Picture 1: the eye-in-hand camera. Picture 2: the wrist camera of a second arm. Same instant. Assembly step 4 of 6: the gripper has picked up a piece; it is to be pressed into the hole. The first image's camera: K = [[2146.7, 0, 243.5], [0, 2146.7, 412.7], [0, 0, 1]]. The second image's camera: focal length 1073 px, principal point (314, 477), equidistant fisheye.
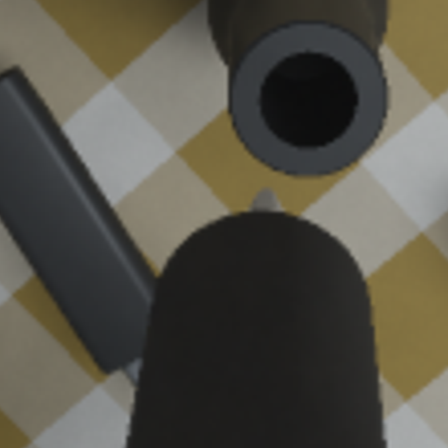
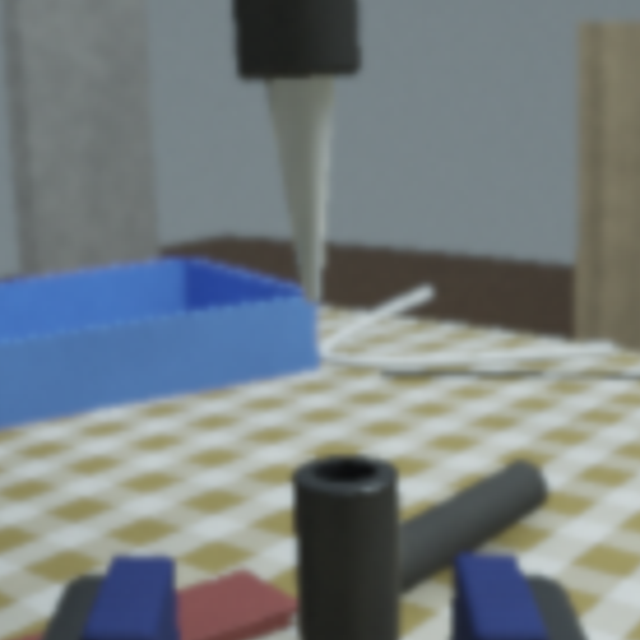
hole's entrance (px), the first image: (308, 100)
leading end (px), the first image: (266, 198)
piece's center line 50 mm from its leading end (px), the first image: (257, 412)
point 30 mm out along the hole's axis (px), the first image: (318, 184)
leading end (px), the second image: (311, 301)
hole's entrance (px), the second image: (345, 471)
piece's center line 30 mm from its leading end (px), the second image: (299, 78)
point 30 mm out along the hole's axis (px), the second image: (339, 264)
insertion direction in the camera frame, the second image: [0.03, 0.94, 0.34]
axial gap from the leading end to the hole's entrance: 2.55 cm
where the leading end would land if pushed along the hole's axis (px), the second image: (317, 479)
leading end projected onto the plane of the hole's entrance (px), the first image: (263, 126)
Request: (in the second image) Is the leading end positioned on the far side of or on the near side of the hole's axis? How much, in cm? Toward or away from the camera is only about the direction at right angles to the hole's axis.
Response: near side, 0.32 cm
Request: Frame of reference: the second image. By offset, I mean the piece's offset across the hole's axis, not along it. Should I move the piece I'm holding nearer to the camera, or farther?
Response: I should move it farther.
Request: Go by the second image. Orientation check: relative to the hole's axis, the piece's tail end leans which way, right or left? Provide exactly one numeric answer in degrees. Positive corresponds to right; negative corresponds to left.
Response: -1
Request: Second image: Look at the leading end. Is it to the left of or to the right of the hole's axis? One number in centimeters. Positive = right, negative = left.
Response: -0.39
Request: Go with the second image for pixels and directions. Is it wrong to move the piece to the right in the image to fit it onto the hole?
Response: No
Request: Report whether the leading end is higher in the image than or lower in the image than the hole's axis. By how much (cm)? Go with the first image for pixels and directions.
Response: lower, 0.26 cm
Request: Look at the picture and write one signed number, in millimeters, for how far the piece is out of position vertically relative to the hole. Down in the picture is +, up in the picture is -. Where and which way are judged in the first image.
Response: +2.6 mm
